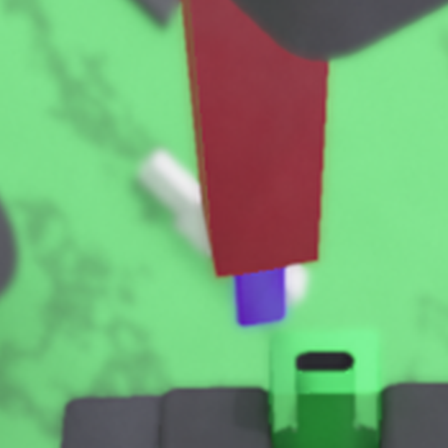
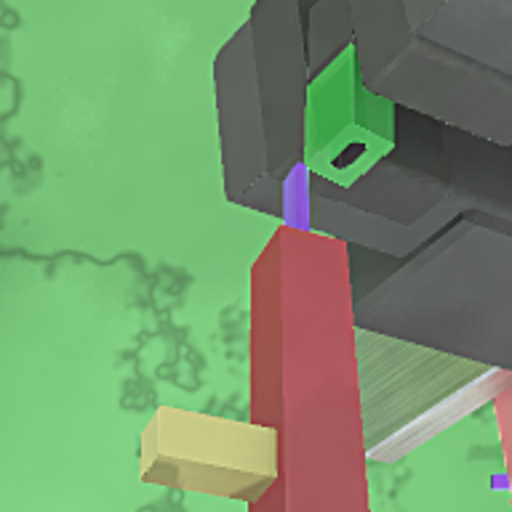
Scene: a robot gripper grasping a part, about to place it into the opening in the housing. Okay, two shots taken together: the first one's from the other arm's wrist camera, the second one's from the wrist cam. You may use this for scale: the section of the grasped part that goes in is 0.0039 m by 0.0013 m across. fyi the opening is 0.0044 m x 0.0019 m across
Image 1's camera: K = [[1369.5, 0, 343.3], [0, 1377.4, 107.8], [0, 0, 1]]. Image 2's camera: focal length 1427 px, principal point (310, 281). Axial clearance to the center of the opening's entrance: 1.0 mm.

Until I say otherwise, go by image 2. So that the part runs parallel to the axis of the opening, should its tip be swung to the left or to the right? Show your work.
Tip at (295, 175)
30 mm back along its center line: (304, 437)
If it were straight, that would be at (285, 436)
The difference has a component of 19.5 px to the right
At about 11.78 px/mm, that's 19.5 / 11.78 = 1.7 mm
Its tail end leans asin(1.7 / 30) = 3° that way, so its tip points to the left
Final answer: Right

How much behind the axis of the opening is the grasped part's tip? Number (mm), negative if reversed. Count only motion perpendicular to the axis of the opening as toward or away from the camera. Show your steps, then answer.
Image 2: tip at (295, 175), opening at (348, 155)
Image 1: tip at (260, 318), opening at (324, 361)
Let g be the gap along the axis, d the offset away from image 2's camera, and s the offset to the right in image 2
s ≈ -5.2 mm
In image 2 it looks 2.0 mm out along the axis: 0.73 g + 0.68 d + 0.02 s = 2.0
In image 1 it looks 3.1 mm out along the axis: 0.59 g - 0.47 d - 0.66 s = 3.1
Solving: g = 1.0 mm, d = 2.0 mm
Final answer: 2.0

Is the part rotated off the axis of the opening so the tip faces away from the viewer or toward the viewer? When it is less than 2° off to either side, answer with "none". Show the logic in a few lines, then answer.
Tip at (295, 175)
30 mm back along its center line: (304, 437)
If it were straight, that would be at (285, 436)
The difference has a component of 1.1 px away from the viewer
At about 6.18 px/mm, that's 1.1 / 6.18 = 0.2 mm
Its tail end leans asin(0.2 / 30) = 0° that way
Final answer: none

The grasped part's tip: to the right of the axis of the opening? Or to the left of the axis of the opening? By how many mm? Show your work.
Tip at (295, 175), opening at (348, 155)
Gap along the axis ≈ 1.0 mm
Pushed straight in, it lands at (295, 167)
Its miss has a component of 52.8 px to the left
Scale that way ≈ 10.24 px/mm
Offset = 52.8 / 10.24 = 5.2 mm
Final answer: 5.2 mm left

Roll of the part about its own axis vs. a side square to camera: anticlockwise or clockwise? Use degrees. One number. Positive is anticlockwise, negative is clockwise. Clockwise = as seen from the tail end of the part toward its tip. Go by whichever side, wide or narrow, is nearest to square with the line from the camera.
-26

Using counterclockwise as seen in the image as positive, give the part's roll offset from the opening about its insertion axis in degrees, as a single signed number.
11

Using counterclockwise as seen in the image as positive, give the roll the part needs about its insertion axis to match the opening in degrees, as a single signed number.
-11

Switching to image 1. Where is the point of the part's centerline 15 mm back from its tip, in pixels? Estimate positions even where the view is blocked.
(257, 181)

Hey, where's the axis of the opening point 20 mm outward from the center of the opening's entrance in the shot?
(321, 162)

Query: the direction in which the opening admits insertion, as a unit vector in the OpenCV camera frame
[0.00, 0.73, 0.69]

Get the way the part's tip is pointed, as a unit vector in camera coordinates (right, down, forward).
[-0.03, 0.69, 0.72]

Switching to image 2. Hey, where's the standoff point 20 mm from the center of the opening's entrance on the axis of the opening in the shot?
(347, 320)

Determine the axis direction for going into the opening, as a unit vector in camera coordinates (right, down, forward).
[0.02, -0.79, 0.61]

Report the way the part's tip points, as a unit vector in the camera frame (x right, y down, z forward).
[-0.03, -0.79, 0.61]

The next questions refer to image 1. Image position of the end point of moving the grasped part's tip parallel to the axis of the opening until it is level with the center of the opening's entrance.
(261, 327)
